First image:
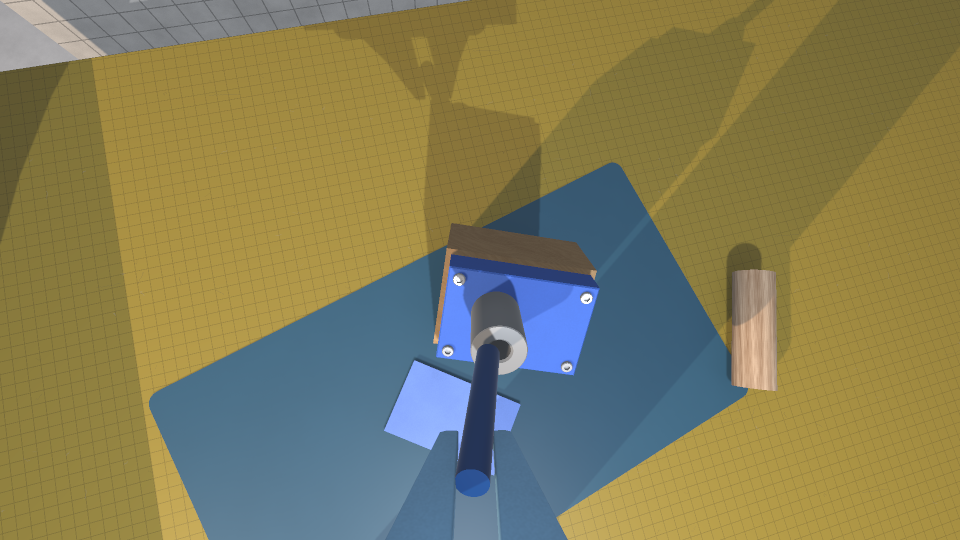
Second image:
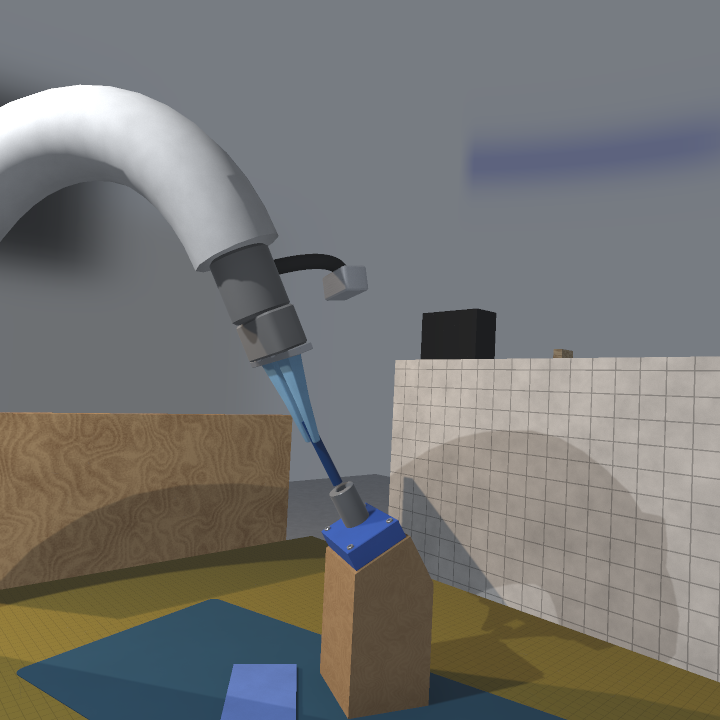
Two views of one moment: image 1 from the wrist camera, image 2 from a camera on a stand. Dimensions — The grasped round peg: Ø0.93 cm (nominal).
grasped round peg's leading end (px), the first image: (488, 354)

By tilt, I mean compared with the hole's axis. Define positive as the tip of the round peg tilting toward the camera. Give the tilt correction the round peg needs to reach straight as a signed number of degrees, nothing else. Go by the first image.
3

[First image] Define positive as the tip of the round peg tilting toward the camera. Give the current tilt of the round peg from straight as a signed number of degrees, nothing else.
-3
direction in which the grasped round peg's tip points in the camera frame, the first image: [0.08, -0.33, 0.94]

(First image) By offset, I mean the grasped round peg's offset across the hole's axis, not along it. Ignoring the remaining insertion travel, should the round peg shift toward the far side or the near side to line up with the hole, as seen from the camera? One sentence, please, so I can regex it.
It should shift toward the far side.

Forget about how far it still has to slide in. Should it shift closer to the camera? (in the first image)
No
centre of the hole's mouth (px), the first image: (499, 351)
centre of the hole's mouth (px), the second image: (341, 488)
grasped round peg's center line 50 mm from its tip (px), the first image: (477, 443)
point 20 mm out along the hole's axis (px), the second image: (331, 469)
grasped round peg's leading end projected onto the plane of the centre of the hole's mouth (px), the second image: (339, 487)
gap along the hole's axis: 4 mm
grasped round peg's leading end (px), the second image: (337, 483)
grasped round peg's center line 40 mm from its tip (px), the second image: (318, 444)
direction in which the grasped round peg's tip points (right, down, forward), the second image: [0.44, 0.89, 0.04]

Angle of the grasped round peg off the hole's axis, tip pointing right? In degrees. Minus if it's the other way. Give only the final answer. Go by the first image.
5
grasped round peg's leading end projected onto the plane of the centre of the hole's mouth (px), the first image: (487, 348)
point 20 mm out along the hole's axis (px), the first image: (502, 381)

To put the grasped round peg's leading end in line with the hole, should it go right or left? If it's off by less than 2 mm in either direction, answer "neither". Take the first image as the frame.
right

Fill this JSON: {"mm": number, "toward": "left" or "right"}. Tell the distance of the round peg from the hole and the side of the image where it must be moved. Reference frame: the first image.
{"mm": 5, "toward": "right"}
